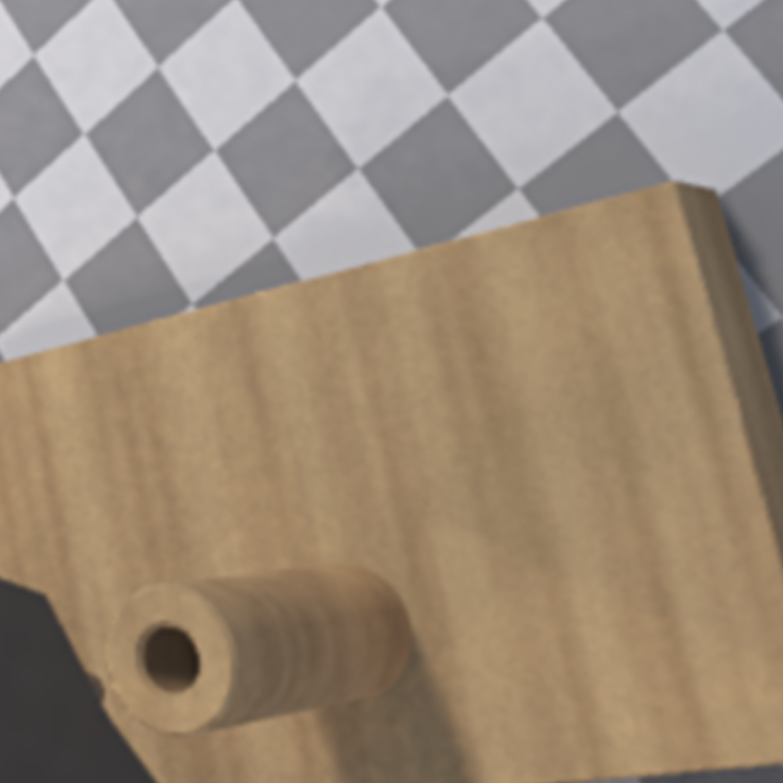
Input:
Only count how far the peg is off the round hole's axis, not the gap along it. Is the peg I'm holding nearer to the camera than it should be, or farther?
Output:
It's farther than it should be.
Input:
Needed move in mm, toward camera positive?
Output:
1.2 mm
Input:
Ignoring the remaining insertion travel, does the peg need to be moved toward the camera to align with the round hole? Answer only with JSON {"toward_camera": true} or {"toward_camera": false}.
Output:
{"toward_camera": true}
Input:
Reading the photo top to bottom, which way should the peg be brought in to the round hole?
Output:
Toward the top
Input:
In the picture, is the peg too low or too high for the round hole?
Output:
It's too low in the picture.
